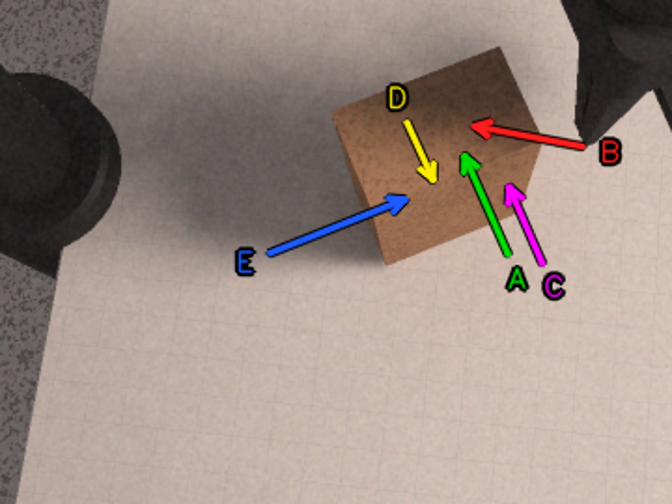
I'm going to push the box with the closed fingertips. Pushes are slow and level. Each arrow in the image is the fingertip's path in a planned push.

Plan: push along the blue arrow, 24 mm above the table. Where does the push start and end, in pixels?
From (269, 253) to (404, 199)

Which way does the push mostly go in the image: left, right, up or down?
right

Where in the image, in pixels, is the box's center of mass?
(436, 168)

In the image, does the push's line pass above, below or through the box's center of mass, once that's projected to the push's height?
Through it

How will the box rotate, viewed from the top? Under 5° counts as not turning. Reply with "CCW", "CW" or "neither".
neither
